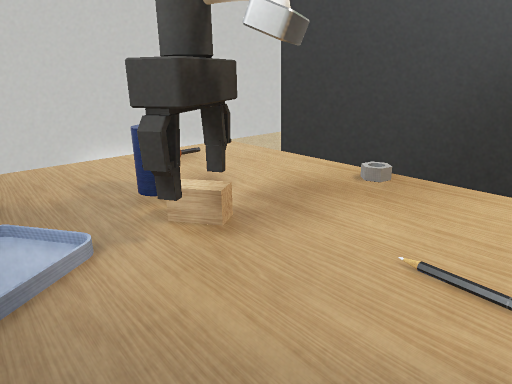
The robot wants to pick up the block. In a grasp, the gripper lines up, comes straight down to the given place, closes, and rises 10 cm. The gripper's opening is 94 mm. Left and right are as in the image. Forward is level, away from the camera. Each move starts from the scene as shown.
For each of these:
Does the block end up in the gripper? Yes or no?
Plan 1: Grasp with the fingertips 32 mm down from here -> Yes
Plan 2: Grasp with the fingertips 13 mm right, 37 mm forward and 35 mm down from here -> No
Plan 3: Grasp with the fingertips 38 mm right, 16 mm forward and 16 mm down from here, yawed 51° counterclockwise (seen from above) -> No
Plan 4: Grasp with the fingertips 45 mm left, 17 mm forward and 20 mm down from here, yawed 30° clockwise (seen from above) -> No
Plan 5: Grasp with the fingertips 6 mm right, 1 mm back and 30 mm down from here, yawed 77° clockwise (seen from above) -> Yes
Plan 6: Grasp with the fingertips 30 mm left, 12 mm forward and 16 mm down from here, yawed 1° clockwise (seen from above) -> Yes
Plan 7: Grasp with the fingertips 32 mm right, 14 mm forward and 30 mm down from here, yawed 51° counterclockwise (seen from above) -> No
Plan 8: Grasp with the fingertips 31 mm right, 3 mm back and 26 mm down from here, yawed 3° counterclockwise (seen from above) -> Yes
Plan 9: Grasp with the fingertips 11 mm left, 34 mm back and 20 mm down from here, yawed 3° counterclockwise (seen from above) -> No
